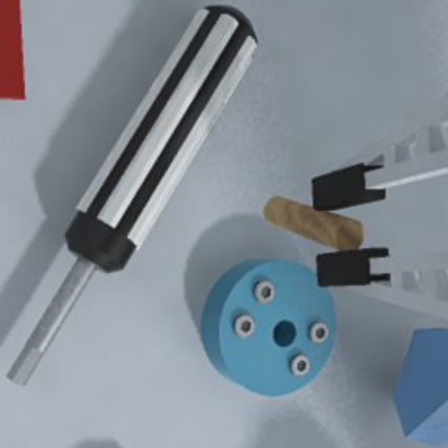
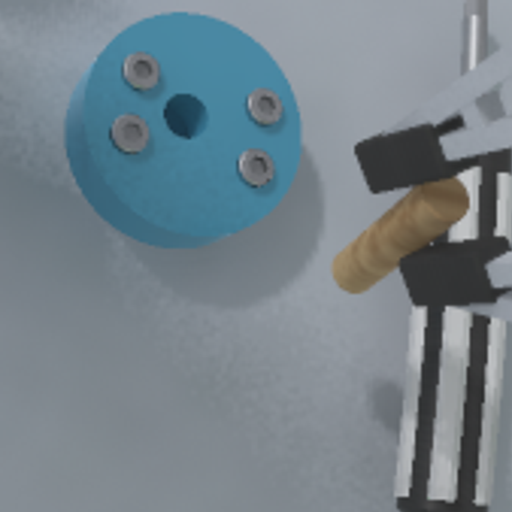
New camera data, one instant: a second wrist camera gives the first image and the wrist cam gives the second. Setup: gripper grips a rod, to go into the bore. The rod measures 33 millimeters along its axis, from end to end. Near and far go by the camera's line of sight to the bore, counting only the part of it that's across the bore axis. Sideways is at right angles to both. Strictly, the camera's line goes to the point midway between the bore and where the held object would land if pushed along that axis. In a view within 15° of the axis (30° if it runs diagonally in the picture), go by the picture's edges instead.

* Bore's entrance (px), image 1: [284, 333]
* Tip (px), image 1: [276, 210]
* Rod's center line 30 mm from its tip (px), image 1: [342, 233]
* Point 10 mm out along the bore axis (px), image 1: [302, 338]
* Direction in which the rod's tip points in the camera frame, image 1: [-0.41, -0.30, 0.86]
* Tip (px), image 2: [353, 271]
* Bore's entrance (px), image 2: [186, 115]
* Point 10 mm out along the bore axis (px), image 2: [207, 98]
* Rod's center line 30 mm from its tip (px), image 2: [436, 204]
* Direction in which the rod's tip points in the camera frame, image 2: [-0.28, 0.28, 0.92]
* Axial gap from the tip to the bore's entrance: 12 mm
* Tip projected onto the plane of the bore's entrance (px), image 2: [319, 282]
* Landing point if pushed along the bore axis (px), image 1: [254, 211]
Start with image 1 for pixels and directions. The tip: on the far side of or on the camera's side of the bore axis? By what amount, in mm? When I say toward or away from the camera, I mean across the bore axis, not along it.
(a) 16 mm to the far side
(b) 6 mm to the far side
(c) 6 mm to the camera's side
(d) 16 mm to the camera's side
d
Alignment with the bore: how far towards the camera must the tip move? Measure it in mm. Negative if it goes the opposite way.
-16
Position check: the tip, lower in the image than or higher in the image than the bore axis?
Higher
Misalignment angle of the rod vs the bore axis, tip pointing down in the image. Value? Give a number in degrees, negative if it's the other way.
-11
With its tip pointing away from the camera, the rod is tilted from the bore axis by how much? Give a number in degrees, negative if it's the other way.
-2
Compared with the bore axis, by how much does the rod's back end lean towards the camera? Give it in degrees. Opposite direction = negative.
-2
